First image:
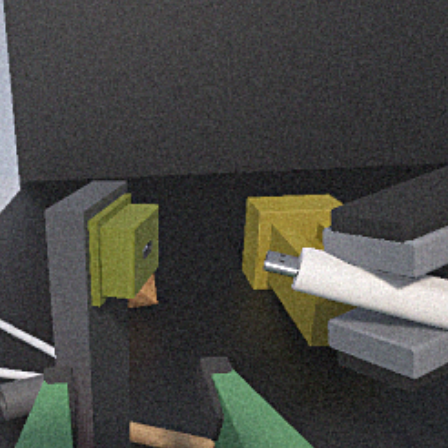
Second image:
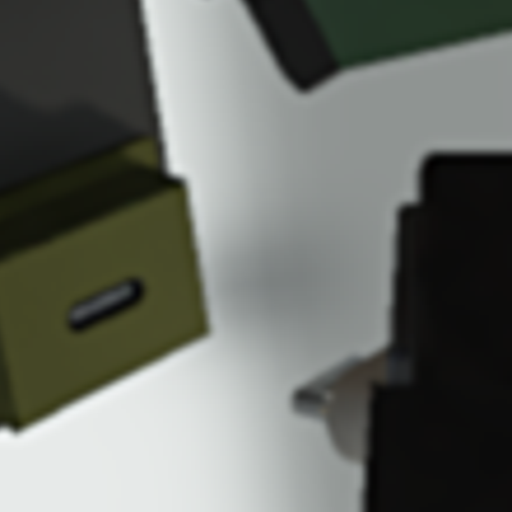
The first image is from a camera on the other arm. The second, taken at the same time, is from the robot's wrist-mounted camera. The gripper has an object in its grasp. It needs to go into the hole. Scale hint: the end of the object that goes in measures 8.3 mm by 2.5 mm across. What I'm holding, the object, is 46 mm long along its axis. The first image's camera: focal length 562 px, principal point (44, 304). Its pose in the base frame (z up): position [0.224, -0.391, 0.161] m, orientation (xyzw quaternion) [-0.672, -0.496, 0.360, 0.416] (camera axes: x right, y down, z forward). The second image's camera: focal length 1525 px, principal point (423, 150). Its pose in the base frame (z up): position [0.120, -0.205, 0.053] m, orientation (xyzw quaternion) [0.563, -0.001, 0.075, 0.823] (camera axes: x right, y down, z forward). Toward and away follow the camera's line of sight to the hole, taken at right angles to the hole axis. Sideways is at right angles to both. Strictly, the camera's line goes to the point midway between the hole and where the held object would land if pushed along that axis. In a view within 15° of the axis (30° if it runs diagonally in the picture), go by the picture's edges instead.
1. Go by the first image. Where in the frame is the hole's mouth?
(147, 249)
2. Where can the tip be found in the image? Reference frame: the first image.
(265, 259)
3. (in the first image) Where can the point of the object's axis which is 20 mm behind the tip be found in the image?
(362, 283)
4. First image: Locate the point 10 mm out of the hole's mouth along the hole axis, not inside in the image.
(188, 252)
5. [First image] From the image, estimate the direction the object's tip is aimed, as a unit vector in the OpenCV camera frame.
[-0.91, -0.28, 0.31]
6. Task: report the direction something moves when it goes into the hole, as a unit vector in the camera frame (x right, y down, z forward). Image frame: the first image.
[-0.91, -0.10, 0.41]
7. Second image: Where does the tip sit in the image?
(326, 384)
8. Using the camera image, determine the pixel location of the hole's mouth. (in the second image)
(107, 304)
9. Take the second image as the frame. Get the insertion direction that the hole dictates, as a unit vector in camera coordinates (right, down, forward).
[-0.72, -0.20, 0.67]
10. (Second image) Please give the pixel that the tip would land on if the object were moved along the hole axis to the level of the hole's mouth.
(130, 297)
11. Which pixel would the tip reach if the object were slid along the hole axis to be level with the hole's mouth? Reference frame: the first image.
(144, 251)
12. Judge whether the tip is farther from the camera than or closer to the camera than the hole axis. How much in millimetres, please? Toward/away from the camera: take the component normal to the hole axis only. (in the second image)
2.2 mm farther
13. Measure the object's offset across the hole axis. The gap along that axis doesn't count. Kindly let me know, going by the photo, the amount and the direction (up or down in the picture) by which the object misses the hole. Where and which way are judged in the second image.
Up, 1.5 mm
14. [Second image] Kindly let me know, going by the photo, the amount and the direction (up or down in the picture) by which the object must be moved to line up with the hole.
Down, 1.5 mm
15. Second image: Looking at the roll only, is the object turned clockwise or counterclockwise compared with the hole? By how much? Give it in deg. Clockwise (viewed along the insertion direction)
2 deg counterclockwise
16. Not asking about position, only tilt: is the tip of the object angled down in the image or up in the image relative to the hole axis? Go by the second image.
Down
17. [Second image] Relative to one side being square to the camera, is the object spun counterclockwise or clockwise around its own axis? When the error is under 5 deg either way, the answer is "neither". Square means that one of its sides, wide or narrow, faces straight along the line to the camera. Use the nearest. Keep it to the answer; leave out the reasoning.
Counterclockwise
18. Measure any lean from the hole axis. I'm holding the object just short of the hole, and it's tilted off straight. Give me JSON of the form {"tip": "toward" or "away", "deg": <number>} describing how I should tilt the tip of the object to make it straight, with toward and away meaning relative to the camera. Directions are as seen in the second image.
{"tip": "toward", "deg": 9}
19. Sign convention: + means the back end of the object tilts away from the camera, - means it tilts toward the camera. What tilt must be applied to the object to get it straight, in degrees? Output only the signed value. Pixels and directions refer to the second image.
+9
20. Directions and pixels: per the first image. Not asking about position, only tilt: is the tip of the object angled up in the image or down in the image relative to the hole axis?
Up
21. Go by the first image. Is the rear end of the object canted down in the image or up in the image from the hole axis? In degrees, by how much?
10 deg down
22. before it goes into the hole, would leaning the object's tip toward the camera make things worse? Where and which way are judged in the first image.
yes
